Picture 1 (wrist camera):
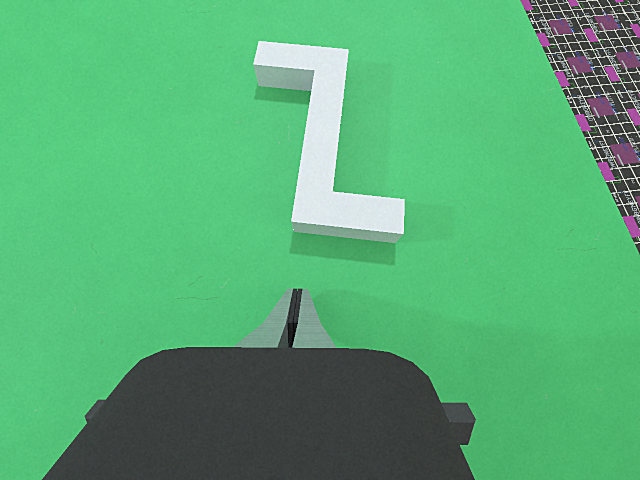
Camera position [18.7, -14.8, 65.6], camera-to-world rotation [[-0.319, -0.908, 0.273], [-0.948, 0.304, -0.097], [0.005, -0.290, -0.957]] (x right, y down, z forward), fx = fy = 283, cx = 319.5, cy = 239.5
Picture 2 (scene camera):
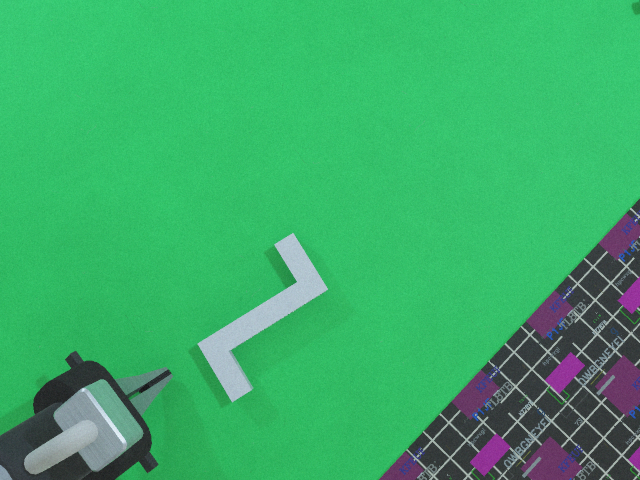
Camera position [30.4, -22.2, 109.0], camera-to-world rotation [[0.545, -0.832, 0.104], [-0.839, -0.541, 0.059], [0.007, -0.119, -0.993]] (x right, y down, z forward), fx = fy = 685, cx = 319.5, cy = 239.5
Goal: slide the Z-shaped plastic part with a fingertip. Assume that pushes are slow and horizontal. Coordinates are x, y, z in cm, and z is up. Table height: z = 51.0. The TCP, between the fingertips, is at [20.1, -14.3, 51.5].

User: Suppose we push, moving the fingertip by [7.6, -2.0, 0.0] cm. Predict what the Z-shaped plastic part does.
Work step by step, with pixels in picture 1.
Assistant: The push goes from [298, 301] to [291, 160].
In picture 1, it goes mostly up.
The center of mass is at [322, 135].
The push's line passes left of the center of mass.
Pushing up, left of the center of mass, turns it clockwise.
Answer: It slides, and turns clockwise by about 10° (seen from above).

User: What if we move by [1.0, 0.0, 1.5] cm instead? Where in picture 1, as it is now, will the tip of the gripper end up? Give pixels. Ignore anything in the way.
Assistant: [289, 277]

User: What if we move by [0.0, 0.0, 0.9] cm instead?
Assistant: [296, 299]

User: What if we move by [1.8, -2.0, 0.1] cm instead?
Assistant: [324, 253]

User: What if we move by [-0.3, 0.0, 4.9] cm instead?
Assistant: [290, 296]

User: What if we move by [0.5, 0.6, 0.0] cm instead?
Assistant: [282, 294]
